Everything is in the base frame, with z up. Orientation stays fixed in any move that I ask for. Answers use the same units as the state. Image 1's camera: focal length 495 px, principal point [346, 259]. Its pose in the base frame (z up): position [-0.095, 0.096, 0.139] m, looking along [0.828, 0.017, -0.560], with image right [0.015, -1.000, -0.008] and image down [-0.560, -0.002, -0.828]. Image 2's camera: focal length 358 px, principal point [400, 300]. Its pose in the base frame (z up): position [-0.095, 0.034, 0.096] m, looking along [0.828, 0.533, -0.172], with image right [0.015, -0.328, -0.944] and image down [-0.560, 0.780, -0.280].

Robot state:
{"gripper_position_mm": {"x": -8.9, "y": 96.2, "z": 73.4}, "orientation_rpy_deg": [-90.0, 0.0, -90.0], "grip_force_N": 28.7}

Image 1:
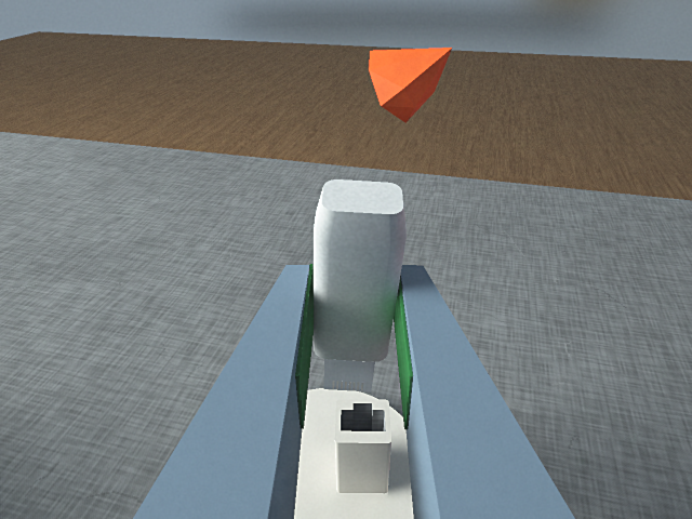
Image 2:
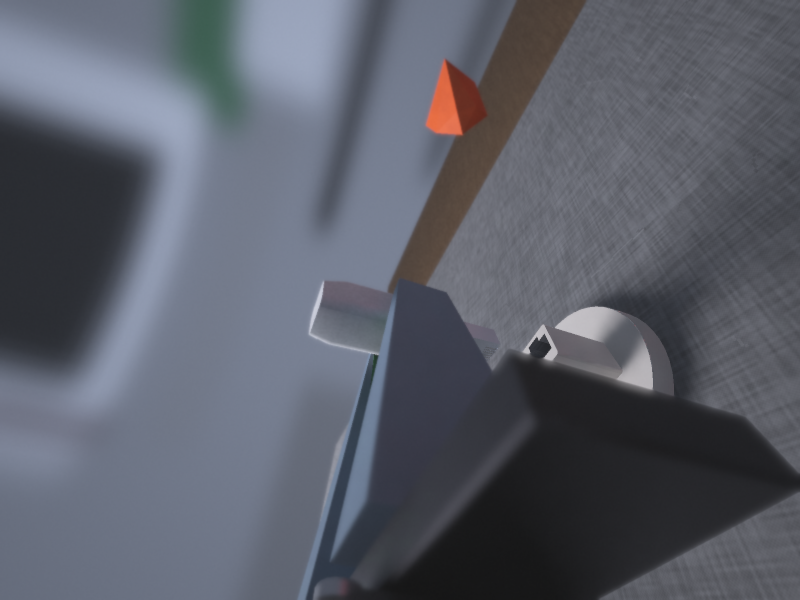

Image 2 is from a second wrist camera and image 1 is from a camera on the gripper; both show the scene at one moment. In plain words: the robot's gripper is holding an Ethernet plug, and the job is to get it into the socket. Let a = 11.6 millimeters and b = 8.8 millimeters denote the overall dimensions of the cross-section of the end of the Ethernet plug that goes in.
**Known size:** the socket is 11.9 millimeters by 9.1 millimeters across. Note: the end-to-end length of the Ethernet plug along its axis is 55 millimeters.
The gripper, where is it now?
{"x": -8.9, "y": 96.2, "z": 73.4}
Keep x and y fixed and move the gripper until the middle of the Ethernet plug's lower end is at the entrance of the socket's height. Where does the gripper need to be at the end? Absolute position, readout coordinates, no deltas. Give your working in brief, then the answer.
Now at {"x": -8.9, "y": 96.2, "z": 73.4}
Move by {"x": 0.0, "y": 0.0, "z": -15.5}
x: -8.9 + 0.0 = -8.9
y: 96.2 + 0.0 = 96.2
z: 73.4 - 15.5 = 57.9
So: {"x": -8.9, "y": 96.2, "z": 57.9}
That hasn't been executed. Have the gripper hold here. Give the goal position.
{"x": -8.9, "y": 96.2, "z": 73.4}
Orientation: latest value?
[-90.0, 0.0, -90.0]
